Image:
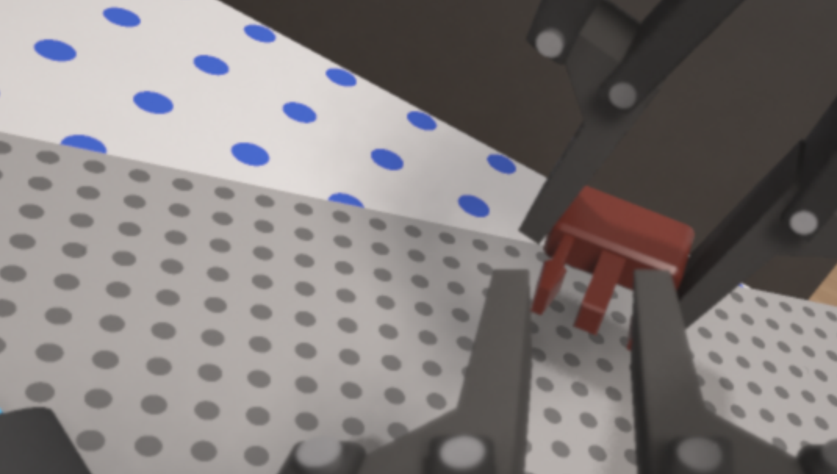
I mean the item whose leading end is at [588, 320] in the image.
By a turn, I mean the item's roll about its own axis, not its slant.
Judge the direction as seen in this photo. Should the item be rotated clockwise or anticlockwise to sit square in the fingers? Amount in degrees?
Clockwise, 16°
